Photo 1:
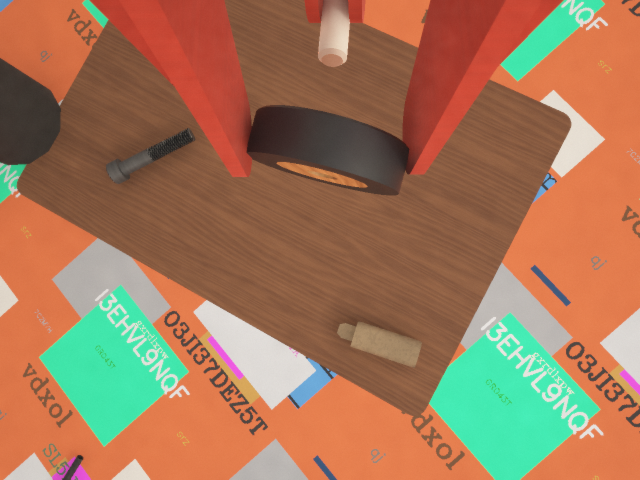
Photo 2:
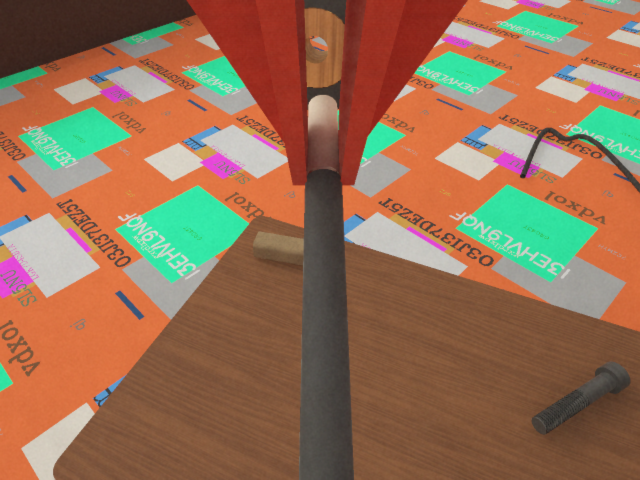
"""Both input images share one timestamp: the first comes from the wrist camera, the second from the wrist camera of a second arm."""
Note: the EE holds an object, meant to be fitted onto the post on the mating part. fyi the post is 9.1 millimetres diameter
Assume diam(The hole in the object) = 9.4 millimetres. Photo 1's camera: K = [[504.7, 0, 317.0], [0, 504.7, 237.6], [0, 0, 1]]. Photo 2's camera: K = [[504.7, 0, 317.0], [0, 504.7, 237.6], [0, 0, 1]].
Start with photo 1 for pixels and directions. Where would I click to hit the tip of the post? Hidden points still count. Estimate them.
(332, 60)
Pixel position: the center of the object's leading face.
(333, 131)
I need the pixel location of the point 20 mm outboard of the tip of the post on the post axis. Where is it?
(326, 118)
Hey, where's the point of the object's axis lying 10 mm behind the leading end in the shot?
(324, 164)
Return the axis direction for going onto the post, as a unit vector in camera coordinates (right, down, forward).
[0.09, -0.96, 0.25]
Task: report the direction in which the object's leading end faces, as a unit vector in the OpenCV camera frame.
[0.25, -0.97, -0.02]
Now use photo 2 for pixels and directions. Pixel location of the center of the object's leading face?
(314, 49)
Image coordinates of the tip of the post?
(322, 104)
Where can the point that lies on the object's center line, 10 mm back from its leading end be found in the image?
(320, 40)
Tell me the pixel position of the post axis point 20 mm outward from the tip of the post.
(322, 66)
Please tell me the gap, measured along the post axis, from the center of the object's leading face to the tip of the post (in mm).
25.7
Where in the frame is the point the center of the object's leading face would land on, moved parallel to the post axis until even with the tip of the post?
(314, 97)
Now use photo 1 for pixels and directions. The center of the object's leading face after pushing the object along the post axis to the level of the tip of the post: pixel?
(339, 55)
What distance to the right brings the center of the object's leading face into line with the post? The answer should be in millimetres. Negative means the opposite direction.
-2.2
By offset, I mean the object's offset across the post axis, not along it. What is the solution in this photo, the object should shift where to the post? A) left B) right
A
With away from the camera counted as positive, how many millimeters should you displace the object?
3.1 mm
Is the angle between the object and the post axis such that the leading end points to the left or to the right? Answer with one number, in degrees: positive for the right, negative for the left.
10
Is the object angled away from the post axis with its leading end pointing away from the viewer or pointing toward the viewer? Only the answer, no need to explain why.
toward
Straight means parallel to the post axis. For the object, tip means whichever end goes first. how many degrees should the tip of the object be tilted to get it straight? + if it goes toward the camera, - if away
-16°
